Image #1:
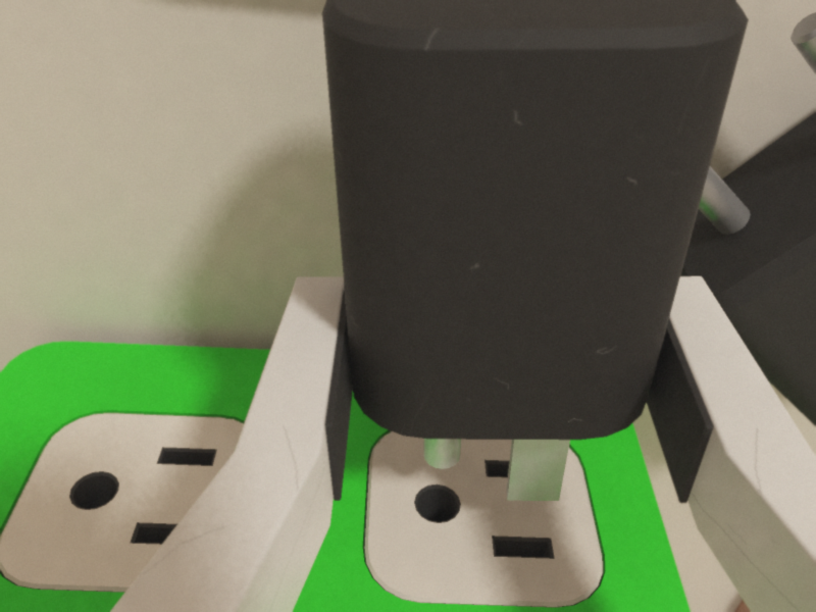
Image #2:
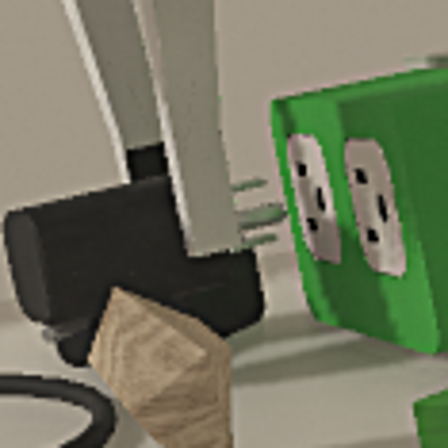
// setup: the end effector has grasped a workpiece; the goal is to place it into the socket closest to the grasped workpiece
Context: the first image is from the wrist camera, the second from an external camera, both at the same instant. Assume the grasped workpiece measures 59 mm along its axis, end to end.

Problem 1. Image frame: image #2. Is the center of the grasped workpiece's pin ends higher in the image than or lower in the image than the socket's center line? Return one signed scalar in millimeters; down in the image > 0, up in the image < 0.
0.8
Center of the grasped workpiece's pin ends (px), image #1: (487, 457)
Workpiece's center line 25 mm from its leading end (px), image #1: (499, 306)
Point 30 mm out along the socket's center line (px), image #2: (183, 225)
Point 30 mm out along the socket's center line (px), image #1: (510, 341)
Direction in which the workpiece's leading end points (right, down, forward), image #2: [0.96, -0.22, 0.18]

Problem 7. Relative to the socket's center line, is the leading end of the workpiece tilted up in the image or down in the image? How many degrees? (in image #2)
1° up
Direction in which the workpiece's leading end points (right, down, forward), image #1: [0.02, 0.79, 0.62]
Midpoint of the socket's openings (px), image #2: (313, 198)
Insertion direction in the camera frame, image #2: [0.97, -0.20, 0.11]

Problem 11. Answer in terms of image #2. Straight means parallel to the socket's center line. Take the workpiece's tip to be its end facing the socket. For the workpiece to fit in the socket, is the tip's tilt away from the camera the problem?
Yes

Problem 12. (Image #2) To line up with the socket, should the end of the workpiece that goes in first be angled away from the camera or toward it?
toward
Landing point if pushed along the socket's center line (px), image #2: (314, 201)
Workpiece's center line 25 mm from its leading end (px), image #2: (169, 235)
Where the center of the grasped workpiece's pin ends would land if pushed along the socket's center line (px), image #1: (479, 499)
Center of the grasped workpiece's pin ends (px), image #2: (275, 210)
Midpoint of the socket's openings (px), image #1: (480, 504)

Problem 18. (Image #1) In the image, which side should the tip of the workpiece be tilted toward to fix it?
Left
